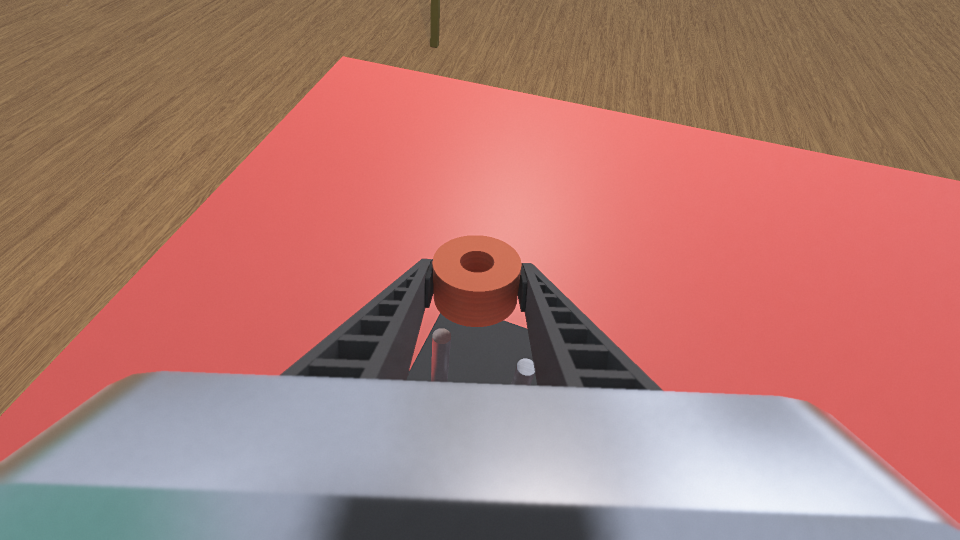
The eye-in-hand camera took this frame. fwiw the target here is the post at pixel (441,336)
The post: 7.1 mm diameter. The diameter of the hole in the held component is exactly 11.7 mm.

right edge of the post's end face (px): (451, 336)

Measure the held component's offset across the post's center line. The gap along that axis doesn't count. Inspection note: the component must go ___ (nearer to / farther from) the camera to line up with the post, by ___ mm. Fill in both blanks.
Nearer to, 7.1 mm
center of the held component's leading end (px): (475, 297)
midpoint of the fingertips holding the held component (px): (476, 274)
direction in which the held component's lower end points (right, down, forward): [-0.04, 0.76, 0.64]

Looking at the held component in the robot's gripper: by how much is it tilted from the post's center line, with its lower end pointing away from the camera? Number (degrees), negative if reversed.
-8.4

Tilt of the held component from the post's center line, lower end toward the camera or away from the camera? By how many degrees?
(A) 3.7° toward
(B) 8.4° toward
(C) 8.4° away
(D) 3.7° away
B
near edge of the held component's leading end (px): (473, 327)
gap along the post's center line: 16.5 mm
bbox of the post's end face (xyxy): [432, 328, 451, 344]
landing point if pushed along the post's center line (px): (471, 323)
